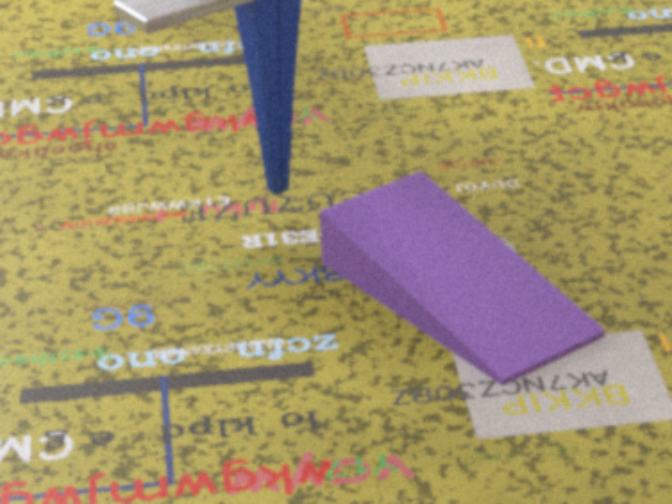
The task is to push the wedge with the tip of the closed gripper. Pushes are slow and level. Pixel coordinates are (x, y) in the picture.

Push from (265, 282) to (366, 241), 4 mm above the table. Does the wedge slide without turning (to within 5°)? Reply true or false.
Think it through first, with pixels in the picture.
In the picture, it goes mostly right.
The center of mass is at (435, 265). Projected to the push's height, it's at (435, 274).
The push's line passes above the center of mass.
Pushing right, above the center of mass, turns it clockwise.
Answer: false
